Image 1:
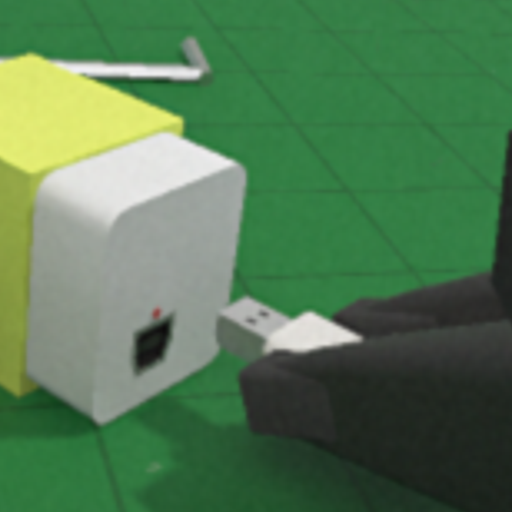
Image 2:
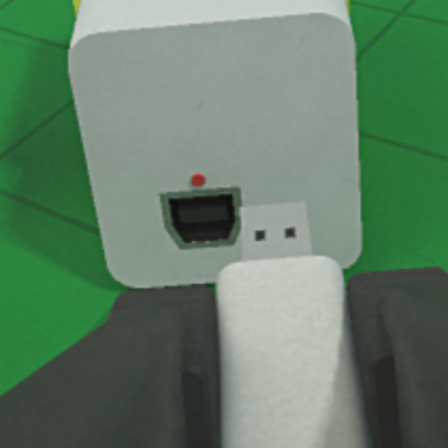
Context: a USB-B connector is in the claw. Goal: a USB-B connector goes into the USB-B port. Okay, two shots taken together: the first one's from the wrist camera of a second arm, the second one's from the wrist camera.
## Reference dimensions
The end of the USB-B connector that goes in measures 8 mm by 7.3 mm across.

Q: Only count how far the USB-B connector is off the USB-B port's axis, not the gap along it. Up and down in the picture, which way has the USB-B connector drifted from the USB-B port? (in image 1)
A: Up

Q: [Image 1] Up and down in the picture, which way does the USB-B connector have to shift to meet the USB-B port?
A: Down

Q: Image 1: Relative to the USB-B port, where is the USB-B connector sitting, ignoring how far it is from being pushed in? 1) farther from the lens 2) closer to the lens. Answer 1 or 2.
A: 1

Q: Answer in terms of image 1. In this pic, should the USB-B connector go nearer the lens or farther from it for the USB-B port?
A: Nearer

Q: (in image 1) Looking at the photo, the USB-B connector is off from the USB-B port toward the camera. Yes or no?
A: No
